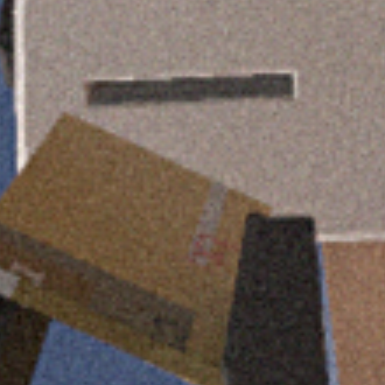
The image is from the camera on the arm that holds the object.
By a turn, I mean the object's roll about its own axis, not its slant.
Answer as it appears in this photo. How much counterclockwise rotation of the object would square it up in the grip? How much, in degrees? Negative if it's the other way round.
27
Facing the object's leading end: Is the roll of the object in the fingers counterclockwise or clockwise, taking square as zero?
Counterclockwise
